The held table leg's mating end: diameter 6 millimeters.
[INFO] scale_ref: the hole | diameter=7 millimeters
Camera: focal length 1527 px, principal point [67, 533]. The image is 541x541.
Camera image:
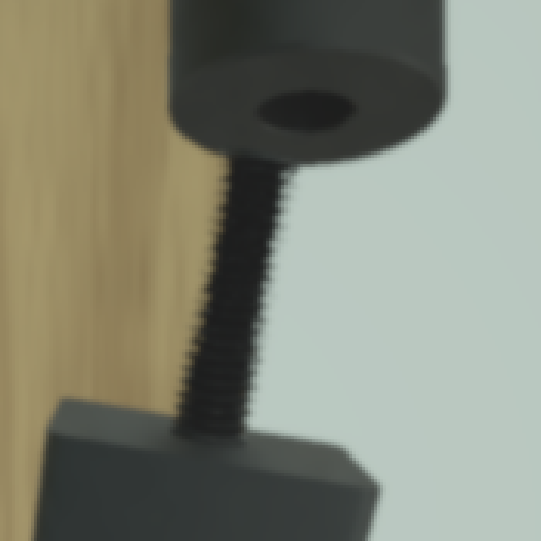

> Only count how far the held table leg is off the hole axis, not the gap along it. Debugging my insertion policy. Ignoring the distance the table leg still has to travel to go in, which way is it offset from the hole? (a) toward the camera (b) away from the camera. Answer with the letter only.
a
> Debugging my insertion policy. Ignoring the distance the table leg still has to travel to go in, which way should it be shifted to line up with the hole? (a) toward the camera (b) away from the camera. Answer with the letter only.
b
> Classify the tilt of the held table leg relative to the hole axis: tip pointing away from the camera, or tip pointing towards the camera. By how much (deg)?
towards, 20 degrees
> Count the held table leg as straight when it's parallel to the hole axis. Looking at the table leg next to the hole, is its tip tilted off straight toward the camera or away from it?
Its tip is tilted off toward the camera.
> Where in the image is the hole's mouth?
[305, 113]
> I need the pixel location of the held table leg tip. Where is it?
[261, 154]
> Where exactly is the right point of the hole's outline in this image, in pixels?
[354, 111]
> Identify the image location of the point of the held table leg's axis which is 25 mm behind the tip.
[195, 500]
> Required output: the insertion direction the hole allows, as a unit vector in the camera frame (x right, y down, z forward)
[0.02, -0.99, 0.17]
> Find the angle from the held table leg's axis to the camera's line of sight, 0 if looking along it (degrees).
86 degrees
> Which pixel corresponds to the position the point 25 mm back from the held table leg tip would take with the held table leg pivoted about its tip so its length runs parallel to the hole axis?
[261, 504]
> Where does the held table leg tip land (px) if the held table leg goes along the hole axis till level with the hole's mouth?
[261, 92]
